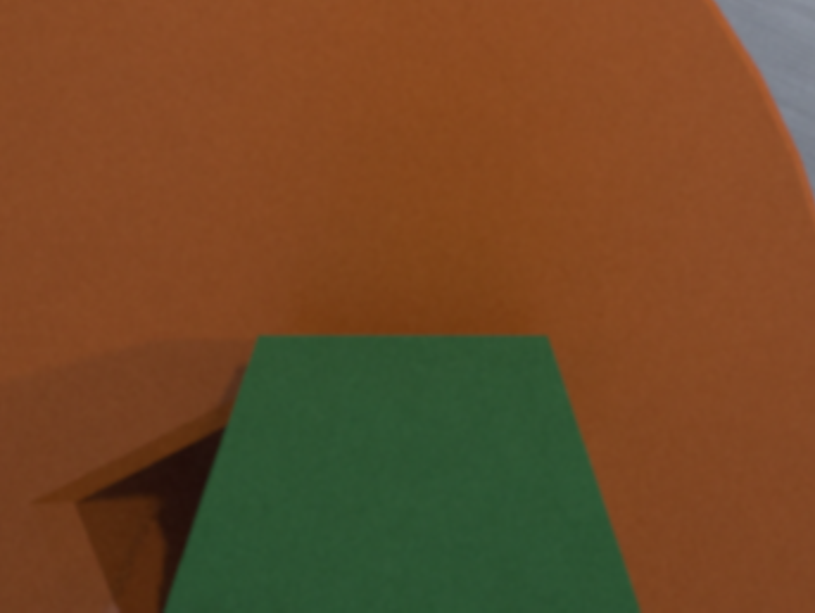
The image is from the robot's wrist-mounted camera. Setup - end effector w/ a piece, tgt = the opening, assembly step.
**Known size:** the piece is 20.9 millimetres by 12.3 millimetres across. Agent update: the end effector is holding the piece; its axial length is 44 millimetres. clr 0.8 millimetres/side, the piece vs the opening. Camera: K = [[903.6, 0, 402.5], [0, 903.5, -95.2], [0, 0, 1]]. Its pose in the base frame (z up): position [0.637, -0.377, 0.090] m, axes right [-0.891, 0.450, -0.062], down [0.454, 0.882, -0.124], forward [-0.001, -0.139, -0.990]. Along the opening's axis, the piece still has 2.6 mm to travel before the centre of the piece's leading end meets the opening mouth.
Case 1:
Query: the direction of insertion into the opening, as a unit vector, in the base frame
[0.00, 0.00, -1.00]
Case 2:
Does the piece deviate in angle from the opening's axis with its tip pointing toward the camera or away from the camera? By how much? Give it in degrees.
toward, 6°
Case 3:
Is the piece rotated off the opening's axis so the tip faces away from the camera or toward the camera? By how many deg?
toward, 6°
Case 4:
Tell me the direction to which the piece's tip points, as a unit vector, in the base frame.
[0.00, -0.14, -0.99]
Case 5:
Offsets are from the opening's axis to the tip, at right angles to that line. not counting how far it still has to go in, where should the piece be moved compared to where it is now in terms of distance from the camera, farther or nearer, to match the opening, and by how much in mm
farther, 13.3 mm
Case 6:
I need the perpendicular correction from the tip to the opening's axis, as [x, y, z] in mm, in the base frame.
[15.9, 3.1, 0.0]
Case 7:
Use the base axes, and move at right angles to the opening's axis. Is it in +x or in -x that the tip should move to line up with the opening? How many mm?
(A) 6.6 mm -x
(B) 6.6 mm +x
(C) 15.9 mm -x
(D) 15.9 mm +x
D
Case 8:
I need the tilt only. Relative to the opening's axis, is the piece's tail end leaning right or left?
right
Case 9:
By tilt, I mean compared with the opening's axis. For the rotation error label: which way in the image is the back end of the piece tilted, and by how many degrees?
Right, 6°
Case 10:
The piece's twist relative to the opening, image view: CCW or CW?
CW
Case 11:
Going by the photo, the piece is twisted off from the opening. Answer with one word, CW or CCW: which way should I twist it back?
CCW
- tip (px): [402, 418]
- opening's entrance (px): [234, 539]
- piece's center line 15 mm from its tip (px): [402, 570]
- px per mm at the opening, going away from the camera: 14.3
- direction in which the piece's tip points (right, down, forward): [0.00, 0.00, 1.00]
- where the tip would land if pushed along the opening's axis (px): [405, 403]
